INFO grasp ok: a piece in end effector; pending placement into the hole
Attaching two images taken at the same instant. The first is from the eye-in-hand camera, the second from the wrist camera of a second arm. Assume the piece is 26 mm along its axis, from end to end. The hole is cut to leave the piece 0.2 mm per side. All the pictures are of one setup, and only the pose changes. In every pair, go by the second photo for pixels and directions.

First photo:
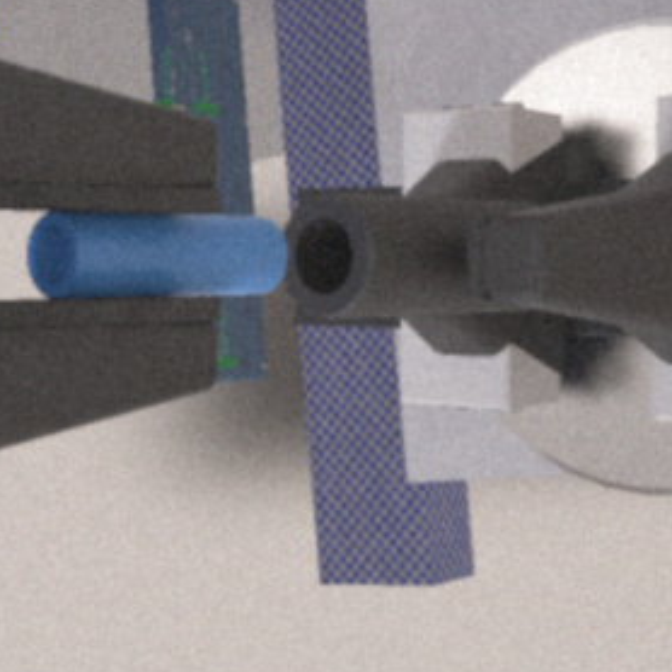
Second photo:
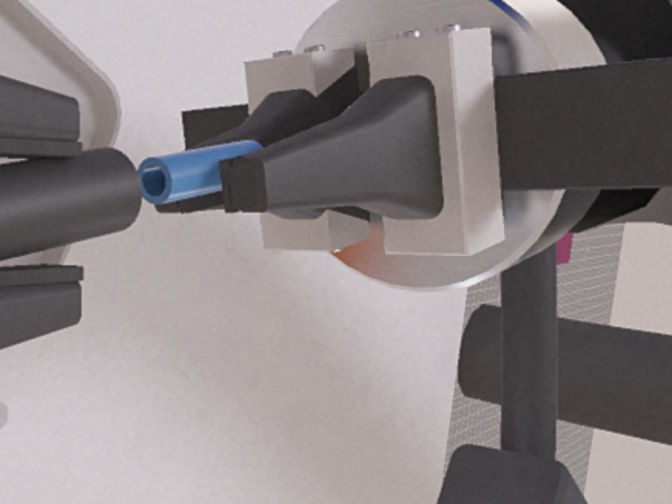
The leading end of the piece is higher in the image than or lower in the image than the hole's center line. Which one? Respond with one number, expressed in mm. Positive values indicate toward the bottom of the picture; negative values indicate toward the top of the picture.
0.0
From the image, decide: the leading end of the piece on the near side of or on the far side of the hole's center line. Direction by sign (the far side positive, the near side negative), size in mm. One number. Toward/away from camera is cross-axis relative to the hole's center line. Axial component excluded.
0.1
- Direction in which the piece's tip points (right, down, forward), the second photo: [-0.71, 0.17, -0.68]

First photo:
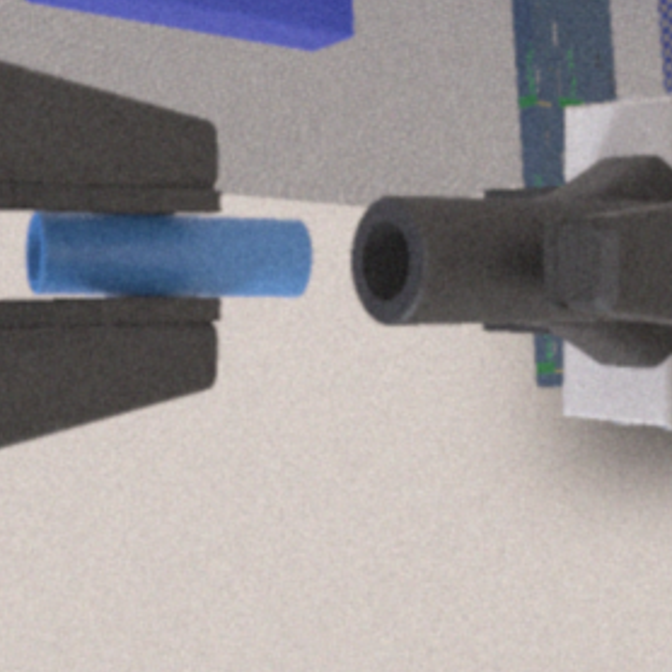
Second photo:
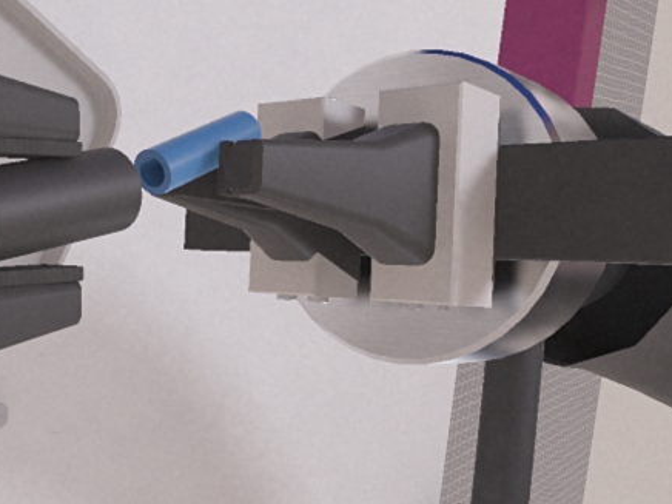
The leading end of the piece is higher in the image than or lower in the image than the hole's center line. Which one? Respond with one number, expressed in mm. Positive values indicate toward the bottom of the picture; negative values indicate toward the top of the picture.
-1.4
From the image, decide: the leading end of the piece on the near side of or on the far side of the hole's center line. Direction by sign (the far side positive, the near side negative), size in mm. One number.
0.1
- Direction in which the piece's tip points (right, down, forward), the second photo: [-0.67, 0.33, -0.67]

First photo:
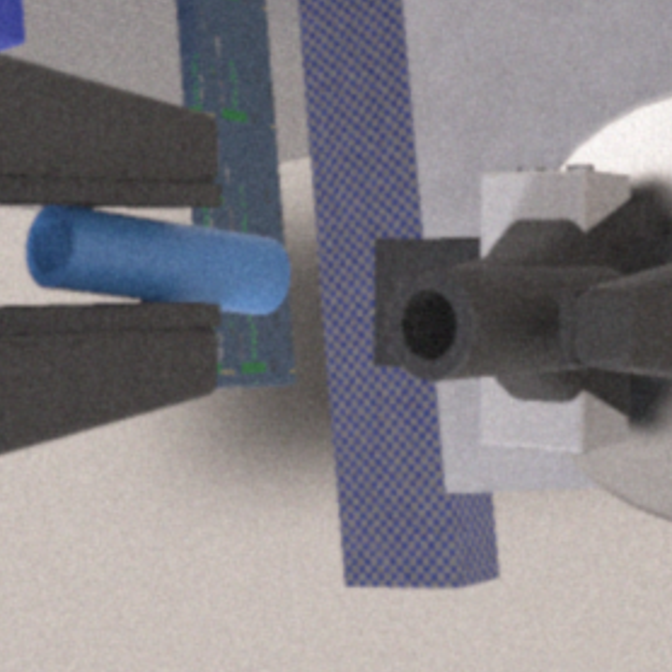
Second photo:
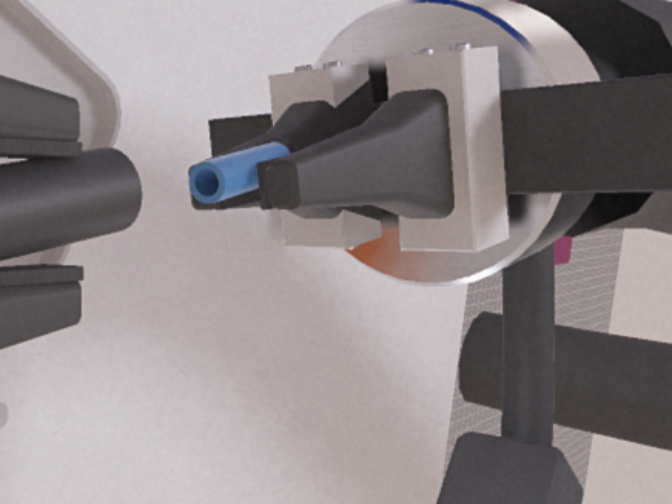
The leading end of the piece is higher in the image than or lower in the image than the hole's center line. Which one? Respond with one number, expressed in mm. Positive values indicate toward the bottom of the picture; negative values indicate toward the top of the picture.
2.1
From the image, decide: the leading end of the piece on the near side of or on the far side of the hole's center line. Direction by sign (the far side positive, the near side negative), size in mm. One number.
6.2
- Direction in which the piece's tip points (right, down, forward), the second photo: [-0.63, 0.20, -0.75]

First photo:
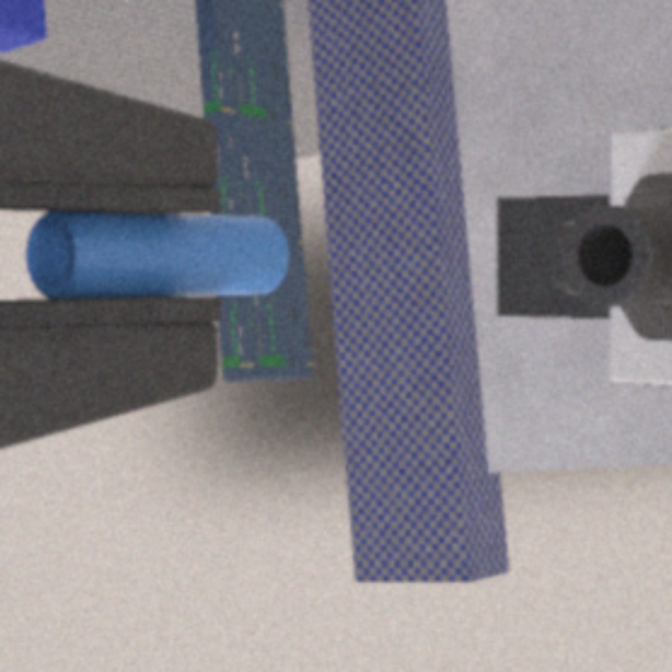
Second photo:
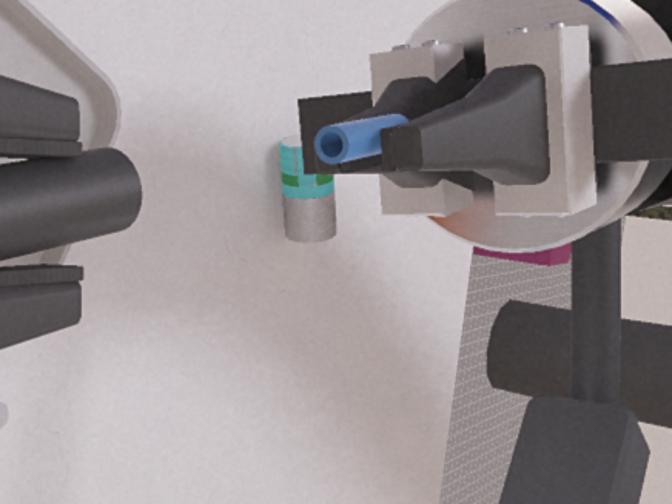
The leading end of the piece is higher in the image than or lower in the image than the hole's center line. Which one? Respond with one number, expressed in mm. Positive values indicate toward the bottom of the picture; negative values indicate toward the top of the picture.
0.0
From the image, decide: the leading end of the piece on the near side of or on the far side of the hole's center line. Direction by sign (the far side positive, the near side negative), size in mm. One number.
0.0
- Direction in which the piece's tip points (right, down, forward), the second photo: [-0.71, 0.17, -0.68]
